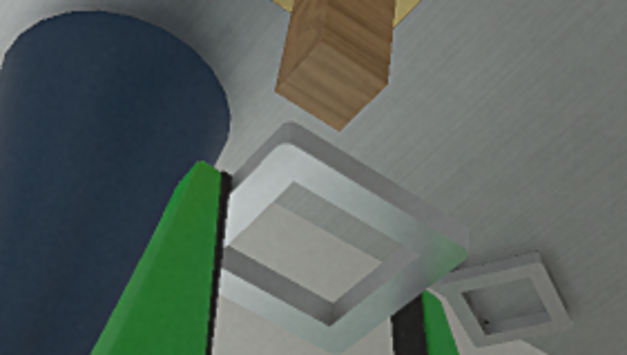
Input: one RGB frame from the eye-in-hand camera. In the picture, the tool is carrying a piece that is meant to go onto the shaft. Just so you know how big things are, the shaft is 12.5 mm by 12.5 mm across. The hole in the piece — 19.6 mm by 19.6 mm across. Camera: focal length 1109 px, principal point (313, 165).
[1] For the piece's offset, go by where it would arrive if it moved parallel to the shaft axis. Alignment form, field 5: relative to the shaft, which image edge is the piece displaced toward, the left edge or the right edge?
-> Right edge
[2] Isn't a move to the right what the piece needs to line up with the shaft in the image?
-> No
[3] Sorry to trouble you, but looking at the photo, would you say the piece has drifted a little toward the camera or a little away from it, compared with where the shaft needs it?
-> toward
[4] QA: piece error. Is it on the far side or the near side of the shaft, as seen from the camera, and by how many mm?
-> Near side, 1 mm
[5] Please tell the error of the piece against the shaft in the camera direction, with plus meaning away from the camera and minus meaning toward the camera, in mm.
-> -1 mm
